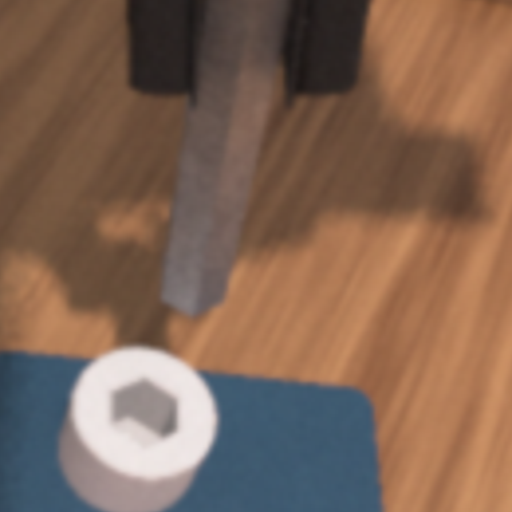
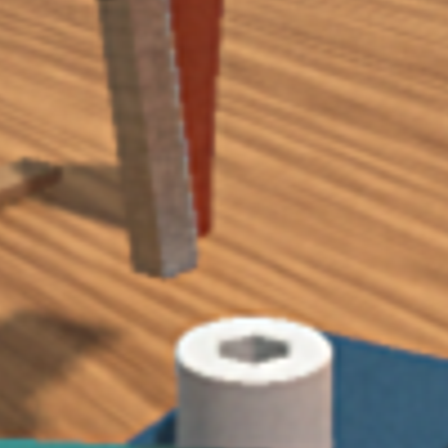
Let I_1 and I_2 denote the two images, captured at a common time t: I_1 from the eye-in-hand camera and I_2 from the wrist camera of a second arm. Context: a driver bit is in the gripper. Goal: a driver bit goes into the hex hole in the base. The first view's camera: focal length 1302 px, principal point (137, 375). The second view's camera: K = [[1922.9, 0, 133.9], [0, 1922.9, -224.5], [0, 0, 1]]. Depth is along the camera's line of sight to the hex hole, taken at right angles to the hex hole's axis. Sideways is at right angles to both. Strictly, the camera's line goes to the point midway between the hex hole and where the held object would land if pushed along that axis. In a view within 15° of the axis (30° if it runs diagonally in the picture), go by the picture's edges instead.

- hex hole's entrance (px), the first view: (145, 409)
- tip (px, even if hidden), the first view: (192, 289)
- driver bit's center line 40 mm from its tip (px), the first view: (236, 52)
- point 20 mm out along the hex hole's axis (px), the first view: (182, 324)
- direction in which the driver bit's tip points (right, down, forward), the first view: [-0.08, 0.54, 0.84]
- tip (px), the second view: (166, 265)
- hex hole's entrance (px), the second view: (253, 346)
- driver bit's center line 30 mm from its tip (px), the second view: (136, 31)
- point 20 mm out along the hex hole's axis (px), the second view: (250, 179)
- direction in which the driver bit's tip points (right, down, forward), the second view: [0.12, 0.98, 0.18]
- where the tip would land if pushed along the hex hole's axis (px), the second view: (167, 309)
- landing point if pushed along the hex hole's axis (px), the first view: (182, 312)
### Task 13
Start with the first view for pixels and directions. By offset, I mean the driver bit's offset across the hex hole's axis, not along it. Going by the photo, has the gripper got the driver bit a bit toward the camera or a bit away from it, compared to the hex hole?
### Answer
A bit away from the camera, 15.6 mm.
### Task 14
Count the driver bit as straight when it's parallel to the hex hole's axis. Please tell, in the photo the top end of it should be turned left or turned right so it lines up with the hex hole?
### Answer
right
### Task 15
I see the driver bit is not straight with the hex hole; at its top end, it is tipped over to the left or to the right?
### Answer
It is tipped to the left.
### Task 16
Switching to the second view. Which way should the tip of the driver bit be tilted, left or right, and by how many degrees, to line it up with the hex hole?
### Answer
Left, 6 degrees
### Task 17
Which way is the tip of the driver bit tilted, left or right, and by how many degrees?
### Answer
Right, 6 degrees
